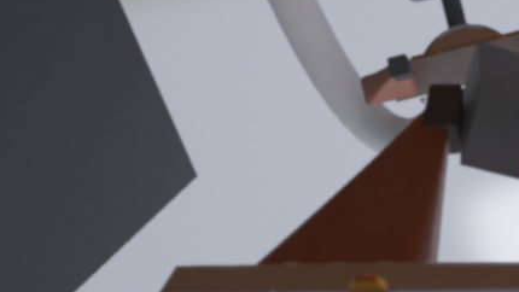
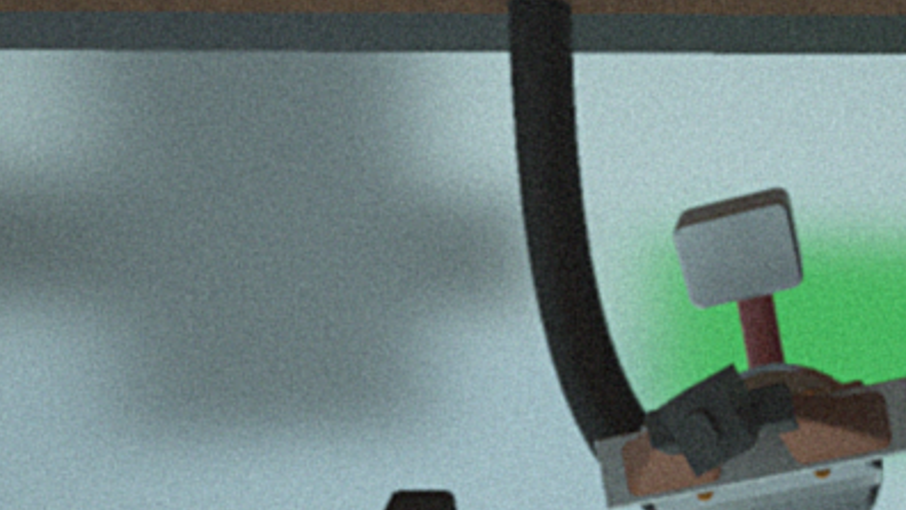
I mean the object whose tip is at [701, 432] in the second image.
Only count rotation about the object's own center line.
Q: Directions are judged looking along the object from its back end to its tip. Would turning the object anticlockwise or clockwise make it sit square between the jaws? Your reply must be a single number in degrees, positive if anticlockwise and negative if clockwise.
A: 17
